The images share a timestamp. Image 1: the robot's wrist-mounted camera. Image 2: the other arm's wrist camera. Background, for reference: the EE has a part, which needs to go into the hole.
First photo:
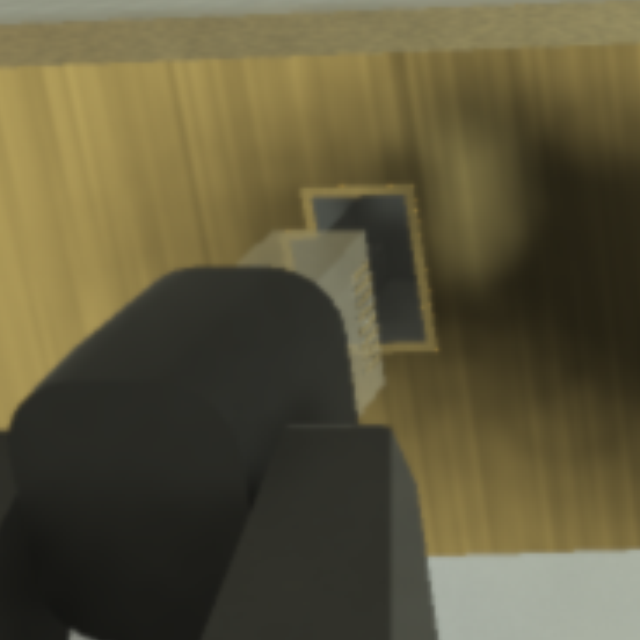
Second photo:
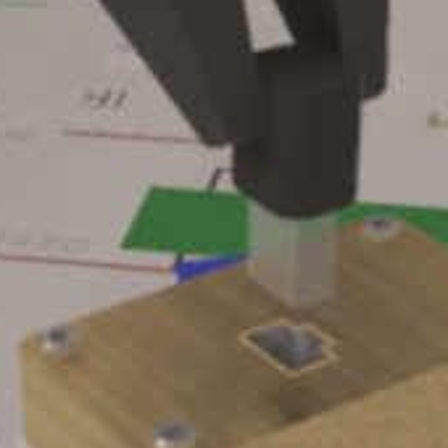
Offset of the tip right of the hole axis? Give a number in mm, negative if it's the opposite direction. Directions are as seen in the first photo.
0
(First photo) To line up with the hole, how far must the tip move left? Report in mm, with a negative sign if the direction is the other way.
0
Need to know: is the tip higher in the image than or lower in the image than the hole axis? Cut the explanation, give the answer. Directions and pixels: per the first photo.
Higher
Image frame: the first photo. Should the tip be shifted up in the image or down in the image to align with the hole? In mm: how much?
Down, 1 mm
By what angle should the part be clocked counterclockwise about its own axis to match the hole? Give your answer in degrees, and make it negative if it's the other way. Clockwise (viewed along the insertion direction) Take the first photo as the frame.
2
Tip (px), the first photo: (330, 307)
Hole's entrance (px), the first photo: (370, 270)
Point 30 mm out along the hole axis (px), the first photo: (231, 430)
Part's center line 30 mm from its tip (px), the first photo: (160, 492)
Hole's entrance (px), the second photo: (286, 347)
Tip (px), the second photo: (290, 287)
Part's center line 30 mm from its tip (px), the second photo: (296, 90)
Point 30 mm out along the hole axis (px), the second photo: (290, 161)
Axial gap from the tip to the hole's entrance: 11 mm
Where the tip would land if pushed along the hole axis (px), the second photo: (288, 350)
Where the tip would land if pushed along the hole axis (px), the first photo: (372, 259)
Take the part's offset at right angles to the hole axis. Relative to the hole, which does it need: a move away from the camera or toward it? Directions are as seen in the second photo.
away
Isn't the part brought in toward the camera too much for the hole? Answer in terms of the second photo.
Yes
